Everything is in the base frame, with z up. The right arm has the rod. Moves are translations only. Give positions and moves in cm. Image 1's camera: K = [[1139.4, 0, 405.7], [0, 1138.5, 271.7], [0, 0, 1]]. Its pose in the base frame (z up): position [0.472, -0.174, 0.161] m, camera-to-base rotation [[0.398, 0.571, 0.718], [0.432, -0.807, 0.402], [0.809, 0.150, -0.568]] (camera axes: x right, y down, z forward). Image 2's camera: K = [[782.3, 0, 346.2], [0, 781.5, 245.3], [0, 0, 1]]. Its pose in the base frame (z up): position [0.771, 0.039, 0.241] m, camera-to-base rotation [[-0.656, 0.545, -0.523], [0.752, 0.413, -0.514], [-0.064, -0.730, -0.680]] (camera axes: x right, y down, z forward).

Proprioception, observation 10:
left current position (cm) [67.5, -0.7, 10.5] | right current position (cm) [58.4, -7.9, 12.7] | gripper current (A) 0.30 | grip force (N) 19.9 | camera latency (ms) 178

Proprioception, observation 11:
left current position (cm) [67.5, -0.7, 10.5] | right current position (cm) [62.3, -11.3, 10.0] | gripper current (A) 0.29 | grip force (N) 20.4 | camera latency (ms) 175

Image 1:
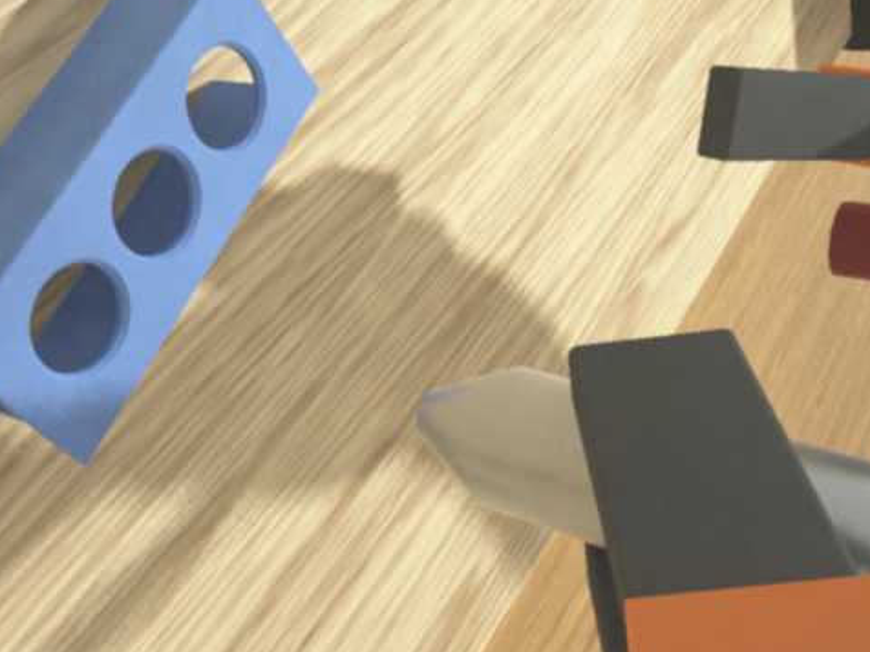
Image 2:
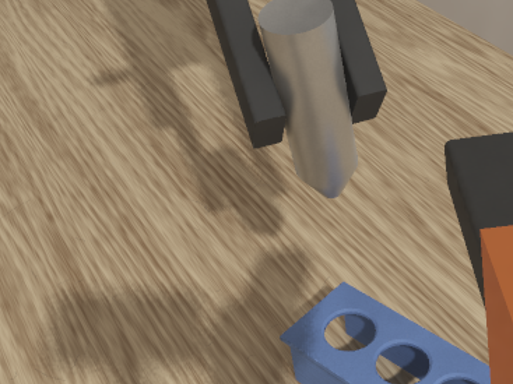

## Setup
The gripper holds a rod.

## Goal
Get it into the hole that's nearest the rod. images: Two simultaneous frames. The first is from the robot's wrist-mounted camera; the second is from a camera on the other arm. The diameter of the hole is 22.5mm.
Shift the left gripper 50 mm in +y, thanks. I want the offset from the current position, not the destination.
[0.0, 5.0, 0.0]

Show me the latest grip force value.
20.4 N

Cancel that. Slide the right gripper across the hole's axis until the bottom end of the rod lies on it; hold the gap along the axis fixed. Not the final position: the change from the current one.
[-0.4, -0.1, 0.0]
